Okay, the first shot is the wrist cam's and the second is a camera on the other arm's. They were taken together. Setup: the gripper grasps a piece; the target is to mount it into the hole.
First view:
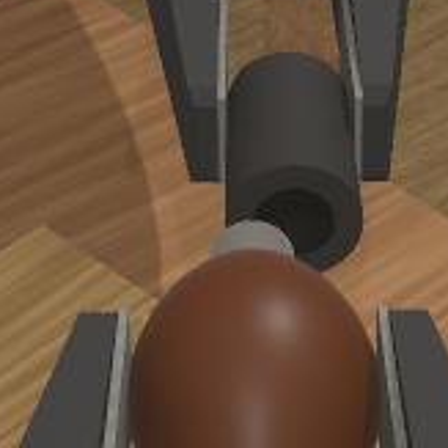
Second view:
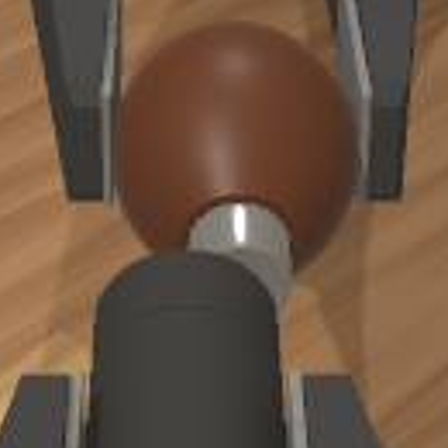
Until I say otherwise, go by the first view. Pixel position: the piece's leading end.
(252, 252)

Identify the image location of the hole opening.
(294, 222)

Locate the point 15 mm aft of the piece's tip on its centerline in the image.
(253, 351)

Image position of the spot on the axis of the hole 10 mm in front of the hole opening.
(297, 282)

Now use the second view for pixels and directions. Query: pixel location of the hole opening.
(186, 324)

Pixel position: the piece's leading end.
(240, 288)

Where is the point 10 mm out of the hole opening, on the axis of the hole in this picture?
(186, 249)

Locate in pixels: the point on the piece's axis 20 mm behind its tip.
(235, 154)

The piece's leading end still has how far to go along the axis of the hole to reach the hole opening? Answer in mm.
4.9 mm

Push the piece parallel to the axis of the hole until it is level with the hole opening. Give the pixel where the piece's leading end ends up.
(242, 326)

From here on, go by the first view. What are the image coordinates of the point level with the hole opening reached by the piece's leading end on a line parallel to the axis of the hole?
(251, 224)
